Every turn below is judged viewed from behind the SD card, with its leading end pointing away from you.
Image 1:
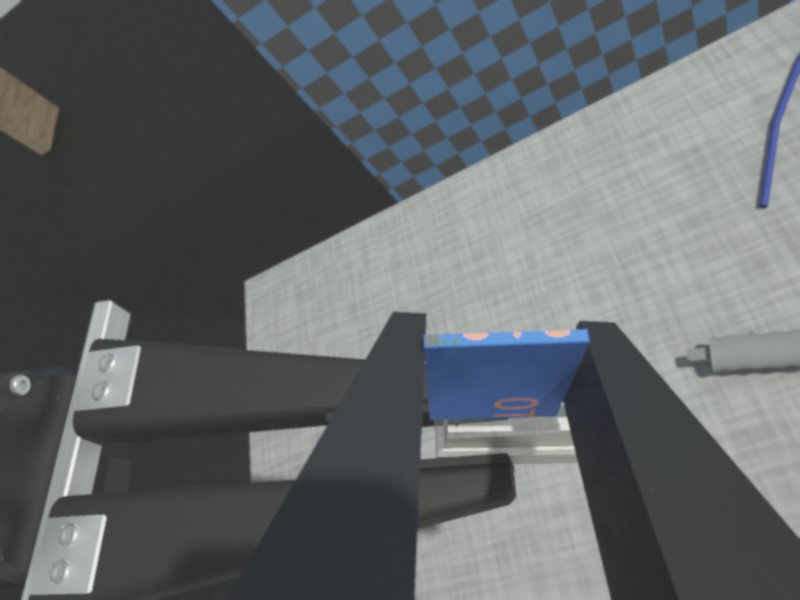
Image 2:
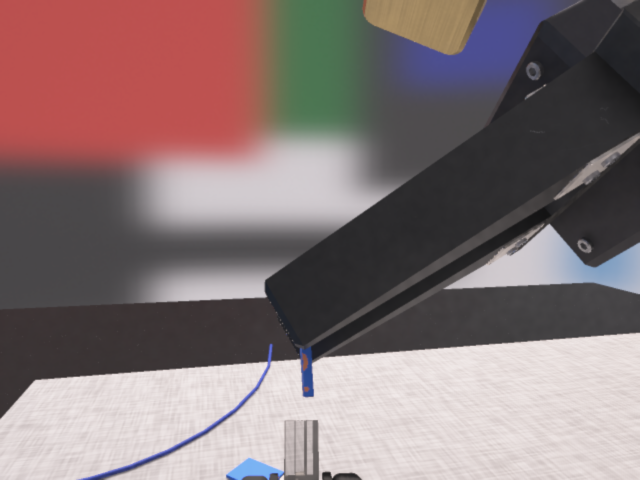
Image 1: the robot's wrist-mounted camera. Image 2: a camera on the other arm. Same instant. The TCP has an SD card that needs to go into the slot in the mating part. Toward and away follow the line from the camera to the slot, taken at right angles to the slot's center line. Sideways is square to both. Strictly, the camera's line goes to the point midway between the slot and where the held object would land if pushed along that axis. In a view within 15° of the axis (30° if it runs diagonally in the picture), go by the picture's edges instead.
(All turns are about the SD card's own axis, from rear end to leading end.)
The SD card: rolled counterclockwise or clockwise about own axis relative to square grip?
counterclockwise
